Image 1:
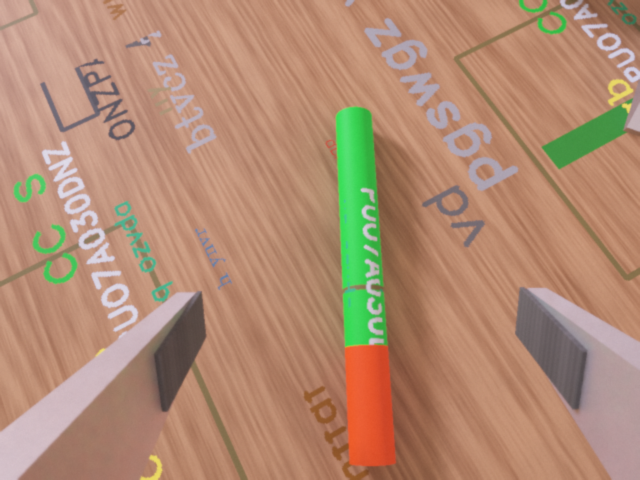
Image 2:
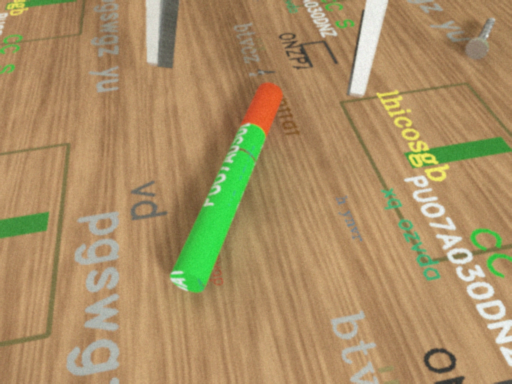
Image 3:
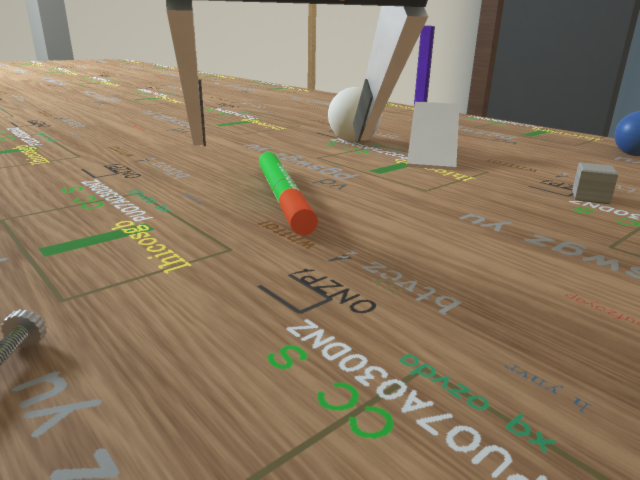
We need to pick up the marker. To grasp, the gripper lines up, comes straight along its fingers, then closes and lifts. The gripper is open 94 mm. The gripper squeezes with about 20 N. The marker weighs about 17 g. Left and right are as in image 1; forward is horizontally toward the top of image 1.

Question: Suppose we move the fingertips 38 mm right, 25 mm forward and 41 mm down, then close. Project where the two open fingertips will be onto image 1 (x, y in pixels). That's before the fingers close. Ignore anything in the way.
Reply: [329, 269] and [570, 265]

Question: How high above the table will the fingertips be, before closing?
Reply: 9 mm

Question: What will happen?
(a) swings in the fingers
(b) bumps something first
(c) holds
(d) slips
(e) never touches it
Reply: c

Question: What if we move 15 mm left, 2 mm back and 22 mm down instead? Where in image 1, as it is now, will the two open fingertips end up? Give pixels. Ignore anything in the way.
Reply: [177, 330] and [449, 327]

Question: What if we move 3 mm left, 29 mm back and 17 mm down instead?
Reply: [201, 413] and [499, 412]

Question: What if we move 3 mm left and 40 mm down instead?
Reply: [223, 332] and [471, 329]

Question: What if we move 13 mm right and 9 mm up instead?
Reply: [241, 308] and [574, 304]

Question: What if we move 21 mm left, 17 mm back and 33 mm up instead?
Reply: [74, 365] and [484, 362]
